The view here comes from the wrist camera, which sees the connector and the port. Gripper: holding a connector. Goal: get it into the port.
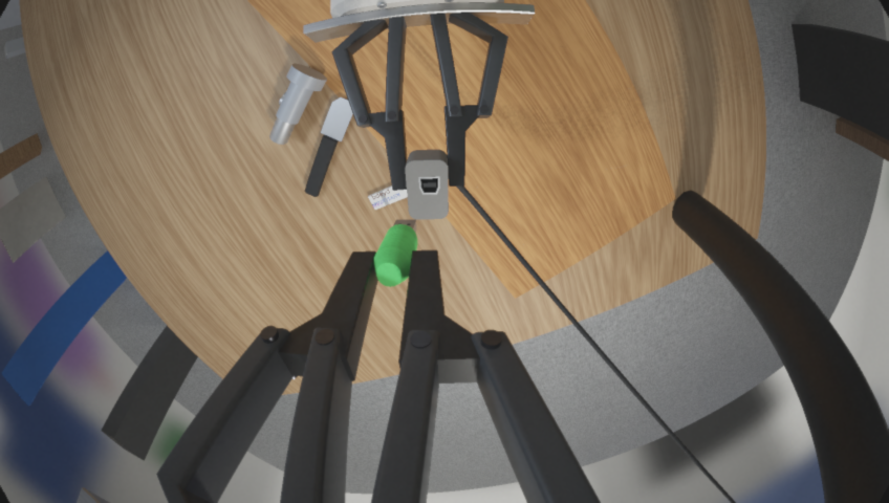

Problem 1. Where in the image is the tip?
[406, 227]
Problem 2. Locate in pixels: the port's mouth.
[429, 185]
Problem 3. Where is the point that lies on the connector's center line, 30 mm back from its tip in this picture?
[393, 263]
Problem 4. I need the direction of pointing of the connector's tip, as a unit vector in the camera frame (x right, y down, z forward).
[0.04, -0.44, 0.90]
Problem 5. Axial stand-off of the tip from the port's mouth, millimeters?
38 mm
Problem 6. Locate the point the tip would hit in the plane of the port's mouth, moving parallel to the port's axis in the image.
[413, 187]
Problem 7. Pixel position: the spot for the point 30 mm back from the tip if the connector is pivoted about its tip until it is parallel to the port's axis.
[398, 278]
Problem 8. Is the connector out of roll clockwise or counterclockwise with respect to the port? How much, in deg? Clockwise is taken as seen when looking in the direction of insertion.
0.0°
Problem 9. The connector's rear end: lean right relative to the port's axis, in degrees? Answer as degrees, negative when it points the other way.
-4.2
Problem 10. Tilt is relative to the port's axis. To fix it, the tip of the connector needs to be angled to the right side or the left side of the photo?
It needs to be angled to the left side.
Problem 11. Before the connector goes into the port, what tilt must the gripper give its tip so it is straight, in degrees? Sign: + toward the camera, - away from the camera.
+10.6°
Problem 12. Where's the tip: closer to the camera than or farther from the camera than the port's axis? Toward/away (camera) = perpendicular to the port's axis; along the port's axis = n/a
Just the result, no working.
farther
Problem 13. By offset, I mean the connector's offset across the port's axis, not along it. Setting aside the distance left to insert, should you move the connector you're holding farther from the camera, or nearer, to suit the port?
Nearer
